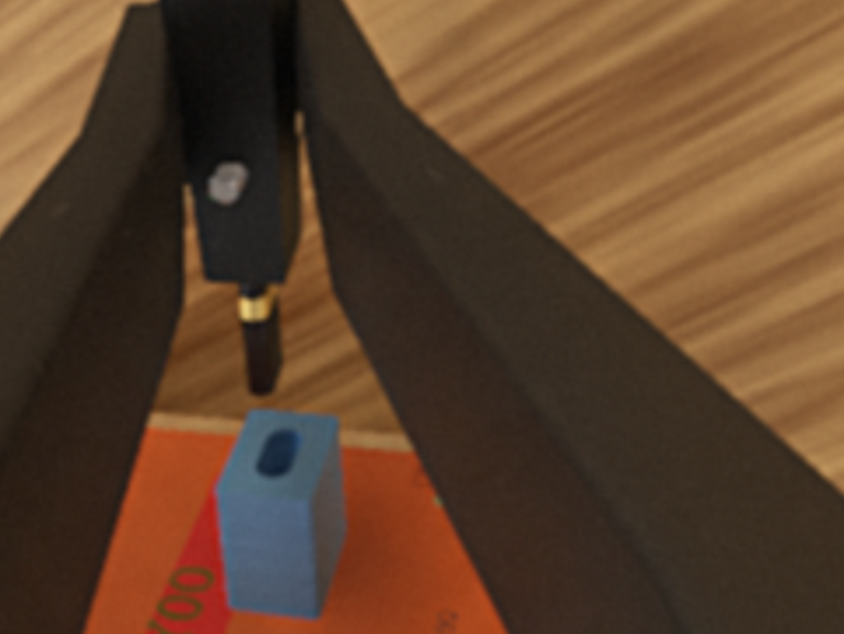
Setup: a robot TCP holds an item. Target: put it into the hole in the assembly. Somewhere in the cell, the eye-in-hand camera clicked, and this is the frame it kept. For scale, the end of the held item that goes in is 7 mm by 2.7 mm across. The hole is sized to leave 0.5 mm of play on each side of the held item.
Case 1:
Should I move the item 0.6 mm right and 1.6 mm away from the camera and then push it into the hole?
No. Turn the item 4 deg clockwise, as seen from its tail end. Then make that move, and guide it straight in.
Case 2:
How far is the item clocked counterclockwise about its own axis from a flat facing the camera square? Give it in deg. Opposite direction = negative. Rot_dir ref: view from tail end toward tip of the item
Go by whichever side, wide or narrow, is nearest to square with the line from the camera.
-14
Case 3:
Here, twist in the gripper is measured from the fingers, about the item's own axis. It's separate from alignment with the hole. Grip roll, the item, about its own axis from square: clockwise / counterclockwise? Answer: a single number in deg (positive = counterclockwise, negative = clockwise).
-14
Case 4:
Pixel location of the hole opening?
[279, 452]
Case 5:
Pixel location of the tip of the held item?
[266, 377]
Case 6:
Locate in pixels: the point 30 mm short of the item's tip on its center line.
[239, 88]
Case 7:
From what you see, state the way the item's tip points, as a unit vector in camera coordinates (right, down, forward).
[0.08, 0.94, 0.34]
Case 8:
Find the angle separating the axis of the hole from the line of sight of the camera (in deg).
54 deg
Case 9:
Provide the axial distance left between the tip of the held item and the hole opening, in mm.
9.9 mm
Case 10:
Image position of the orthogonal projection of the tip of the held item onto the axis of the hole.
[271, 367]
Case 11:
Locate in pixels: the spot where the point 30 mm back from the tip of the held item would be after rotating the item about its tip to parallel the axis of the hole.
[239, 88]
